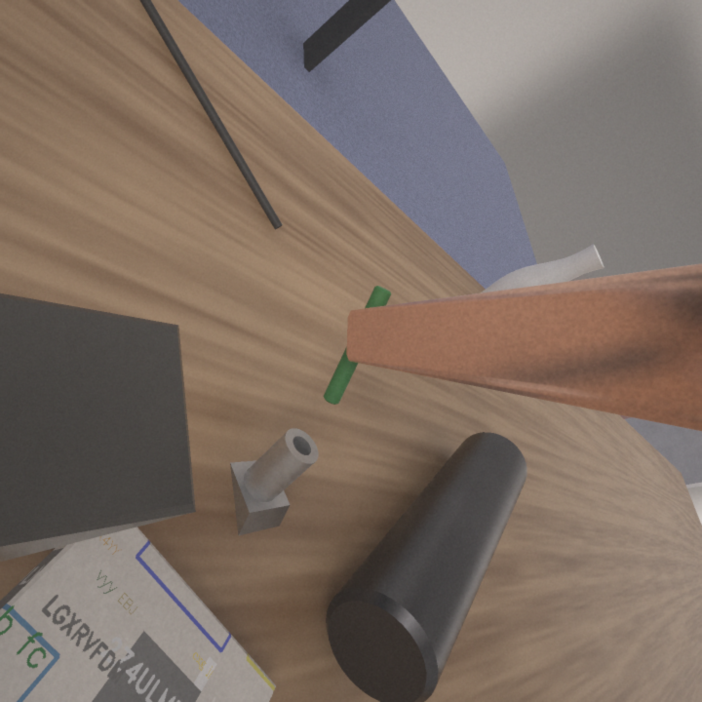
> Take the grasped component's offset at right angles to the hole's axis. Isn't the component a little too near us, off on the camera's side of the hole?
No
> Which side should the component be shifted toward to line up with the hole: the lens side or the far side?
the lens side
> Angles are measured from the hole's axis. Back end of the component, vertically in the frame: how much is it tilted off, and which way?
20°, up
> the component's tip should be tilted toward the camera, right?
no
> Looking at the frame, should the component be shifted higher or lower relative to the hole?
Lower
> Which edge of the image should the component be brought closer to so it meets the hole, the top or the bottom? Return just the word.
bottom
